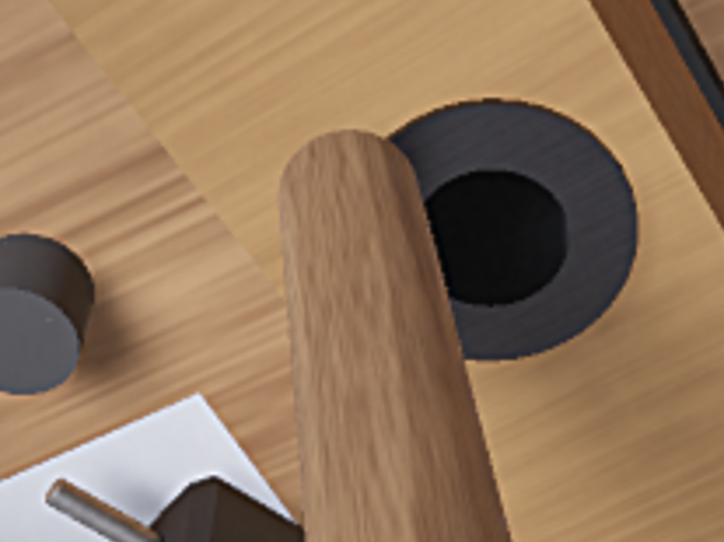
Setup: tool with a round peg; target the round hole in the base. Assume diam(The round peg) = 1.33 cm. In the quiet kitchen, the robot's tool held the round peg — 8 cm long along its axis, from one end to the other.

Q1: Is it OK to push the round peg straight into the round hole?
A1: Not yet. Tilt the round peg's back end 6 deg to the left and 7 deg away from the viewer, pivoting on its tip. Move the round peg 1.4 cm to the right and 0.5 cm away from the viewer. Then slide it straight in.
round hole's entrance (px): [490, 239]
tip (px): [348, 197]
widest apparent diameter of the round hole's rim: 159 px
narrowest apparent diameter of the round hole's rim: 137 px
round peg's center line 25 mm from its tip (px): [368, 312]
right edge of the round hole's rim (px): [569, 240]
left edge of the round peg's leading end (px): [278, 199]
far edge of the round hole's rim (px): [488, 306]
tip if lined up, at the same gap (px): [491, 246]
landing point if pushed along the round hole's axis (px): [349, 190]
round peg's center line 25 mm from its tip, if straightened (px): [337, 346]
